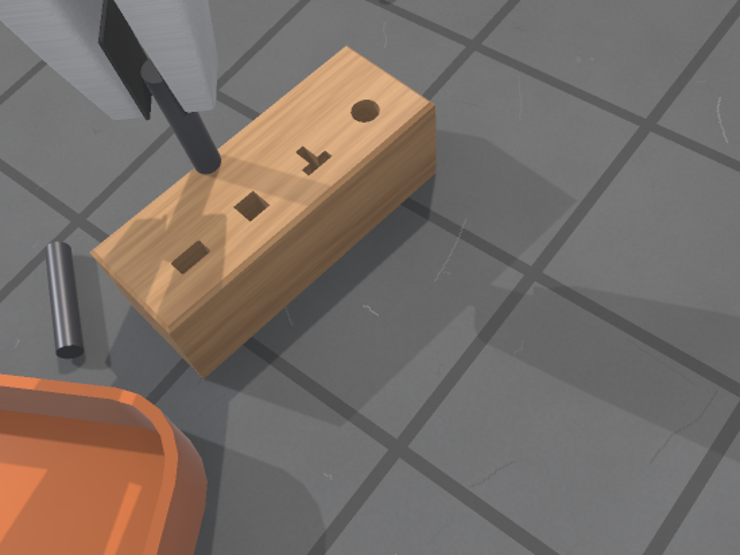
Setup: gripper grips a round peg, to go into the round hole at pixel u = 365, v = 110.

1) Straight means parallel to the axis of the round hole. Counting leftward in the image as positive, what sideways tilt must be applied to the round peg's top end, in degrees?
-2.3°
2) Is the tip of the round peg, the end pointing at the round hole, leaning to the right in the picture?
Yes
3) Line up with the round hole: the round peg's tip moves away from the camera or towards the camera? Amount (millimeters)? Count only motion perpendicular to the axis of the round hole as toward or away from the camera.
away, 2 mm
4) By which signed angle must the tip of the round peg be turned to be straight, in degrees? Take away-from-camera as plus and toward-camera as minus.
-4.8°
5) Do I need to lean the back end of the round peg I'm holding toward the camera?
No.
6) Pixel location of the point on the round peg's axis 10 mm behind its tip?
[192, 134]
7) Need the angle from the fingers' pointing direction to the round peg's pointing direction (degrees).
0.0 degrees
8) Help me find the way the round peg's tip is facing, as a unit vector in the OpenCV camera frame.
[0.14, 0.34, 0.93]
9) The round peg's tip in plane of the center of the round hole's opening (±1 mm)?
yes
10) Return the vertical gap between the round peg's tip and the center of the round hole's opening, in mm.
0 mm
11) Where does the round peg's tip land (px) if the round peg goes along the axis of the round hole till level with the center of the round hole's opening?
[208, 163]
